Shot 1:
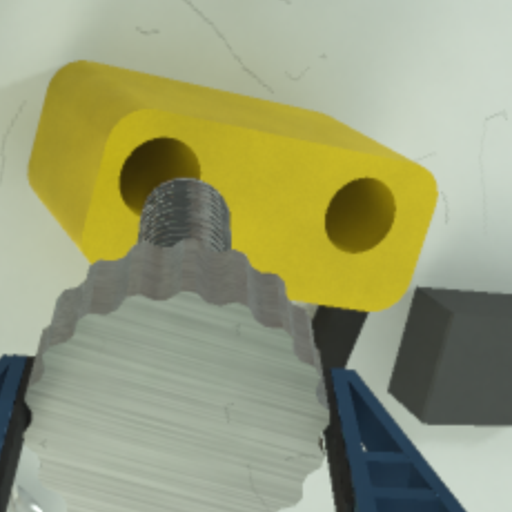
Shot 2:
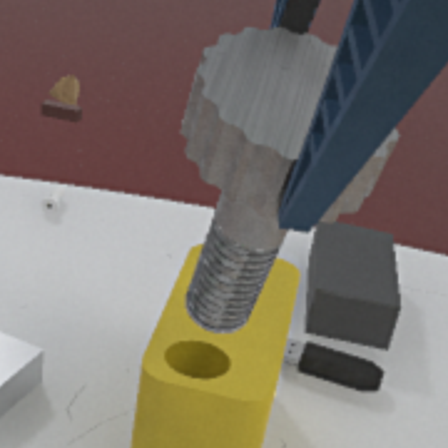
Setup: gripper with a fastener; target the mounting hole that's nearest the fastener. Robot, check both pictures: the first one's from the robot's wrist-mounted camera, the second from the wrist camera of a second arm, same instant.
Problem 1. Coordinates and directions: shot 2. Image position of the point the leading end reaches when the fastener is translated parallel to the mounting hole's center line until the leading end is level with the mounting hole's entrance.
[207, 361]
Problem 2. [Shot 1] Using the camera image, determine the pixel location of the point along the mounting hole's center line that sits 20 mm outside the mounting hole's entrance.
[190, 205]
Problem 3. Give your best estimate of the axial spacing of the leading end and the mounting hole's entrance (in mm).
19.0 mm
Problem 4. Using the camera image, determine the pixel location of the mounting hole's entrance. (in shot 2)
[197, 359]
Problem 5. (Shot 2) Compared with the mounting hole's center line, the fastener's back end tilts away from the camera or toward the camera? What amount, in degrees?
Toward, 20°
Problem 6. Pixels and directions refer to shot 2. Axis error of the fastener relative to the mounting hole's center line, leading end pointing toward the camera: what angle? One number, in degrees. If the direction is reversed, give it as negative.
-20
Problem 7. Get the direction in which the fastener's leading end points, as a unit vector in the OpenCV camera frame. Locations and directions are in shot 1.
[0.00, -0.38, 0.92]
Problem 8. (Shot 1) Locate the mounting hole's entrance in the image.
[160, 179]
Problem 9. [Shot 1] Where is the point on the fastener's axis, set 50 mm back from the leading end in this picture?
[180, 325]
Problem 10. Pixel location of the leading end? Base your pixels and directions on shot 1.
[185, 217]
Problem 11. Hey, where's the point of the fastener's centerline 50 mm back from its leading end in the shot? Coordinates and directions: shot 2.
[263, 191]
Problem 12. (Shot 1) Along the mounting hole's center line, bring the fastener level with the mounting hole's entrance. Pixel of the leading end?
[157, 191]
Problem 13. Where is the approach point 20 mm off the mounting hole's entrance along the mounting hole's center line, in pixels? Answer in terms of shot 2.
[207, 302]
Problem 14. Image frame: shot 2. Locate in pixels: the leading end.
[216, 307]
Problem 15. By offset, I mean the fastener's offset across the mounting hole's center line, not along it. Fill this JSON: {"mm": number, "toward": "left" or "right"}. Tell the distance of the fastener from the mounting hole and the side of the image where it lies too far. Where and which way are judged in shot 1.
{"mm": 0.8, "toward": "left"}
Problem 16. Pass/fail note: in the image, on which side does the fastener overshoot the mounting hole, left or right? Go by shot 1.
Left
